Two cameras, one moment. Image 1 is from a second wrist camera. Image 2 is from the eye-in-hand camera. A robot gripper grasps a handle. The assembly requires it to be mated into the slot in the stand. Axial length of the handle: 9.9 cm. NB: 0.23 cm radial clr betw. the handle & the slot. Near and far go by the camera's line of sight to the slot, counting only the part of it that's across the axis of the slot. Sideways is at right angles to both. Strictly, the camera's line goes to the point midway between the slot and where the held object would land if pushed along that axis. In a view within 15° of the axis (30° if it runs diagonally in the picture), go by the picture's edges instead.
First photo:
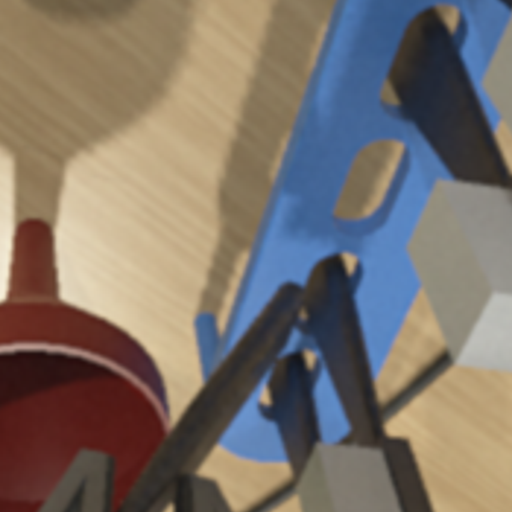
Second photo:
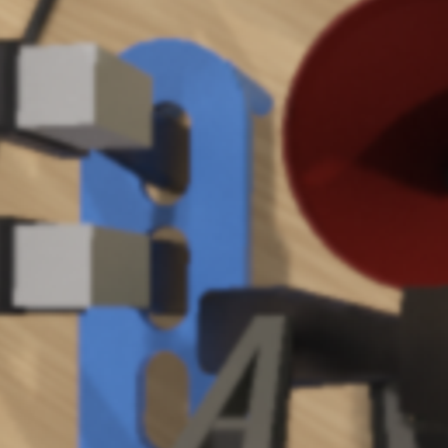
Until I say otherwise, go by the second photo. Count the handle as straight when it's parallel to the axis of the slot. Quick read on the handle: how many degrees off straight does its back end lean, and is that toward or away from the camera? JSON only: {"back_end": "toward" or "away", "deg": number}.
{"back_end": "toward", "deg": 29}
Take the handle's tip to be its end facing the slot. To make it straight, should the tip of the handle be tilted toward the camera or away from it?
The tip should be tilted 29° toward the camera.
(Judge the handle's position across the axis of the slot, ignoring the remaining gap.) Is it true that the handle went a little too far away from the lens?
No
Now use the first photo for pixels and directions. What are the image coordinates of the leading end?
[292, 304]
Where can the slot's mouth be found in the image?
[371, 189]
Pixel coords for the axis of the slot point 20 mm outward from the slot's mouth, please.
[402, 265]
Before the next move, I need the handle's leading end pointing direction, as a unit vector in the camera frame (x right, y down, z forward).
[0.47, -0.55, 0.69]
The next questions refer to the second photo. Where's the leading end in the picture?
[205, 330]
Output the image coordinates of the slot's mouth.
[162, 403]
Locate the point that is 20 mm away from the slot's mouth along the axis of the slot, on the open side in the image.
[121, 413]
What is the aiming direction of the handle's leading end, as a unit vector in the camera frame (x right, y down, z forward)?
[-0.28, -0.01, 0.96]
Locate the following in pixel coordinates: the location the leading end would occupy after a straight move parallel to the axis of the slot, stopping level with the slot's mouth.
[230, 328]
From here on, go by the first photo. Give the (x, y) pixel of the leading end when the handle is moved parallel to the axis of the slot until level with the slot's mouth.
[276, 246]
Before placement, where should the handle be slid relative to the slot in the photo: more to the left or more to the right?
It should be slid more to the right.
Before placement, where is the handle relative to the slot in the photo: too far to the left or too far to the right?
It's too far to the left.
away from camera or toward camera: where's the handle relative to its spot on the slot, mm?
away from camera, 3.7 mm
